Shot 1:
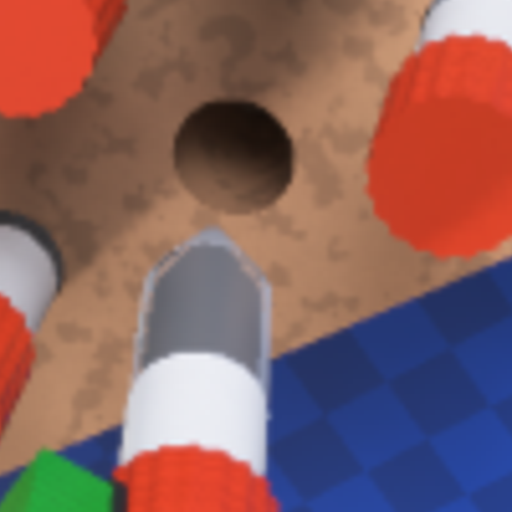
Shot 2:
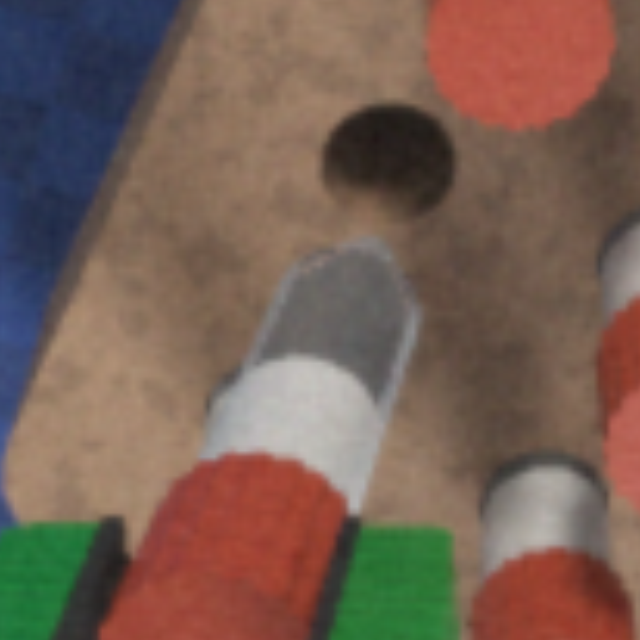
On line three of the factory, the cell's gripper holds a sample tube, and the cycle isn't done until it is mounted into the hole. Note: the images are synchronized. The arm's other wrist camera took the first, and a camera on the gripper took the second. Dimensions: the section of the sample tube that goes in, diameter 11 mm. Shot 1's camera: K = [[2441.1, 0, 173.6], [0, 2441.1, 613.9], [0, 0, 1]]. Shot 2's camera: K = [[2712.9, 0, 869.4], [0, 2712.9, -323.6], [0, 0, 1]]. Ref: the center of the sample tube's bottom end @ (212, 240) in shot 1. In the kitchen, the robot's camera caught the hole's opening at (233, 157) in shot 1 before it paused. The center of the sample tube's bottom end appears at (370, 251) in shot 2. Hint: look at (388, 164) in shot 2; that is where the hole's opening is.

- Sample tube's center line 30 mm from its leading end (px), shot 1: (194, 439)
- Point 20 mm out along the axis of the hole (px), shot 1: (195, 251)
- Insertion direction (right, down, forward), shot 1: [0.18, -0.55, 0.81]
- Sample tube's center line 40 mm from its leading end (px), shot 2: (258, 541)
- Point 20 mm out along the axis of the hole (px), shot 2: (383, 276)
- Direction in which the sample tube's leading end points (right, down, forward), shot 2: [0.00, -0.27, 0.96]
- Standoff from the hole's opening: 16.1 mm
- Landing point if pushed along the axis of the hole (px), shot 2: (374, 163)
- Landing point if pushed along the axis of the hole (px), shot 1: (242, 166)
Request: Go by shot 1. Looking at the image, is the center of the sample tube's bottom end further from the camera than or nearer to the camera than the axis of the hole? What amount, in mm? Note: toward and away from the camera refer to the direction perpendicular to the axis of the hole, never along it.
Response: Further, 0.5 mm
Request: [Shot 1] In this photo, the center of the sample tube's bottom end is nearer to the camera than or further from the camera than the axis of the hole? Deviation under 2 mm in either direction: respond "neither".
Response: neither
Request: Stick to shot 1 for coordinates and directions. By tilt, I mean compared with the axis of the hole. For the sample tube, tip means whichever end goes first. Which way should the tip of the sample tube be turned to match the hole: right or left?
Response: Right
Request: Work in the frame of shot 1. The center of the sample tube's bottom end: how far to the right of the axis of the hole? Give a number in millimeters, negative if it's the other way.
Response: 1.0
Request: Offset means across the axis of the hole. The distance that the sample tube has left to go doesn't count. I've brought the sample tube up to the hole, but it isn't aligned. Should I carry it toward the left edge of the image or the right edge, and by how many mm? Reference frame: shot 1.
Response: The left edge, 1.0 mm
